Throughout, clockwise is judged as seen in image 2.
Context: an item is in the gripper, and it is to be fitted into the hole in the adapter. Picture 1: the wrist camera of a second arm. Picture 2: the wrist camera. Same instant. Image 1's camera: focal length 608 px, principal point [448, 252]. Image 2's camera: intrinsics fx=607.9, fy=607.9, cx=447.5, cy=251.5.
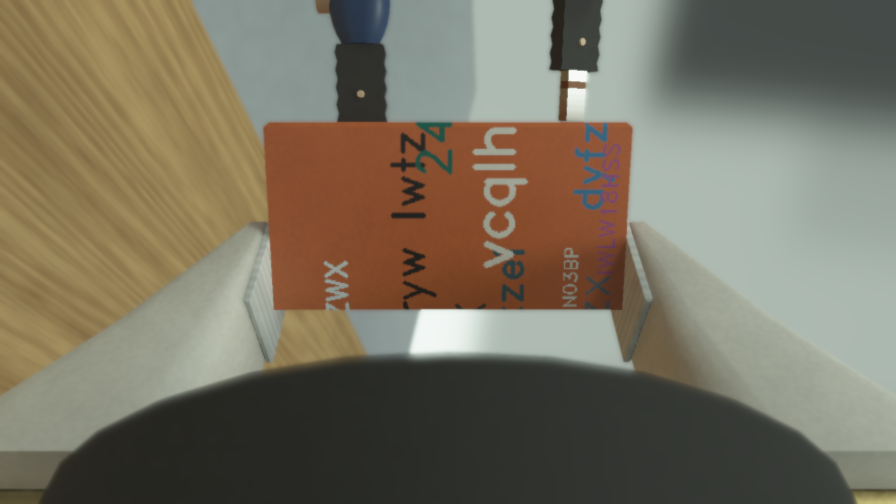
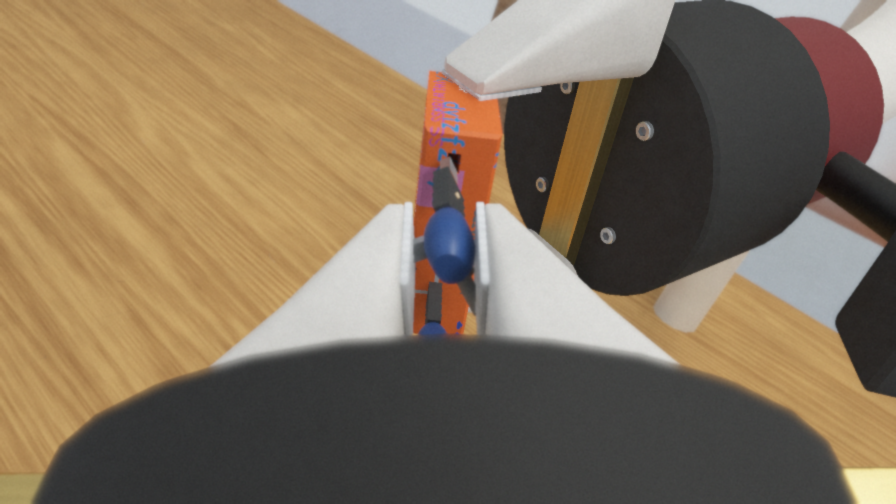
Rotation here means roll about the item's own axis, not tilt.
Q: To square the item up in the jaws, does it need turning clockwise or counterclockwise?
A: Clockwise

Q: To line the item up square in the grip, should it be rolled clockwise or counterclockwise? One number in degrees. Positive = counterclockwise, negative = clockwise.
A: -23
